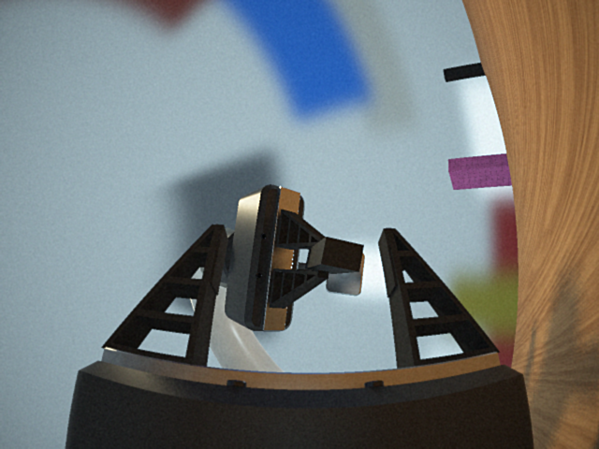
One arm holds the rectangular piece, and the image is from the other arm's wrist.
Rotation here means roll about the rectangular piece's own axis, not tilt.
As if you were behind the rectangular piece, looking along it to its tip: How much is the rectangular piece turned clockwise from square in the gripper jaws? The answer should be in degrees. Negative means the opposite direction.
-5
